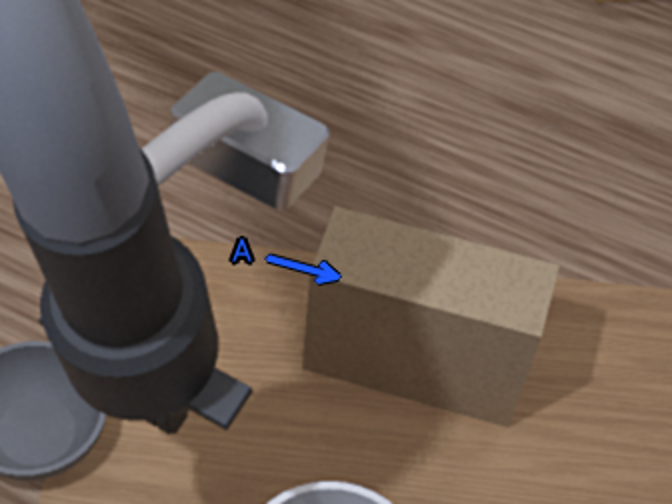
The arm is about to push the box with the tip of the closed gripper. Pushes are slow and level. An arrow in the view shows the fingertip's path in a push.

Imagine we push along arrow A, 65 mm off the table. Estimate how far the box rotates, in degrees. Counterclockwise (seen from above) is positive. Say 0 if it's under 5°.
0
